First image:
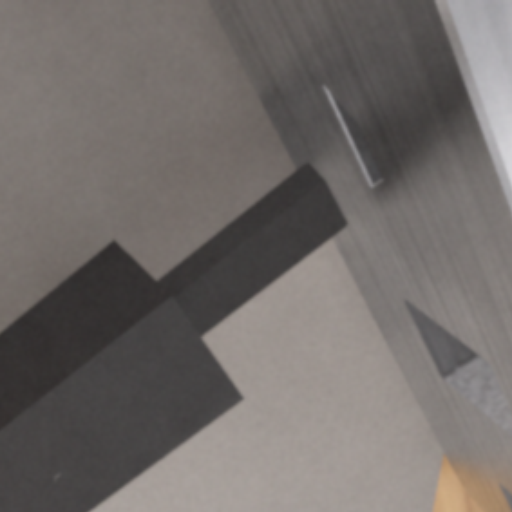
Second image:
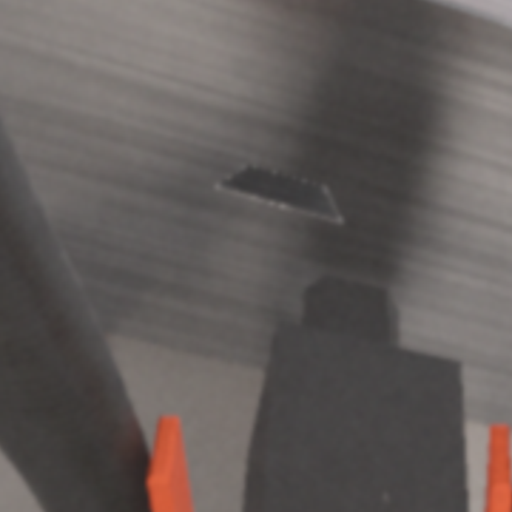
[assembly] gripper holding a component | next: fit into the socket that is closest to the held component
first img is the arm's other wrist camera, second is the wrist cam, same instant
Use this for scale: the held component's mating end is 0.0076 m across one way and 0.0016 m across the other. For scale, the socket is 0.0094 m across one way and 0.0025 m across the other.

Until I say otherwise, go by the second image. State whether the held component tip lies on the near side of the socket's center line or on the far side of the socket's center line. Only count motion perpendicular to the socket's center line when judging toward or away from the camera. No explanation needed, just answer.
Far side
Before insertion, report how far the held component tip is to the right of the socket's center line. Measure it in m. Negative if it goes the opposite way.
0.0059
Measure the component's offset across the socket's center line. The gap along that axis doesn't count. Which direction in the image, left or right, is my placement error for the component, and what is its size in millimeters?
Right, 5.9 mm
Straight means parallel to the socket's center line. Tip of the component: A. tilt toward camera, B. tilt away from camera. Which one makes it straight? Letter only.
A
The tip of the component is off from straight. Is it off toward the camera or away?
away
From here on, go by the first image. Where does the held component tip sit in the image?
(331, 199)
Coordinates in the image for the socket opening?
(358, 144)
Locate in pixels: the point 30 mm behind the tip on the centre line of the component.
(33, 430)
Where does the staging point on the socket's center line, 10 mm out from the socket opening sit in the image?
(235, 237)
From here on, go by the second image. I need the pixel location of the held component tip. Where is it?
(354, 289)
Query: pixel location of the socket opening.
(282, 190)
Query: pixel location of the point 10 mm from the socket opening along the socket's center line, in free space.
(274, 271)
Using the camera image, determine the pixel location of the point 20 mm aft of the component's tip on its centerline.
(350, 457)
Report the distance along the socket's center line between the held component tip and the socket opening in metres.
0.0015 m
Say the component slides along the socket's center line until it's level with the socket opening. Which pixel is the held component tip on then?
(355, 278)
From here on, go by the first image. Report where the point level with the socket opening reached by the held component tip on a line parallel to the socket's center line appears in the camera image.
(349, 186)
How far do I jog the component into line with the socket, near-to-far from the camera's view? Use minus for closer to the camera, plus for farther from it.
-8.7 mm
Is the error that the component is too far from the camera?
Yes
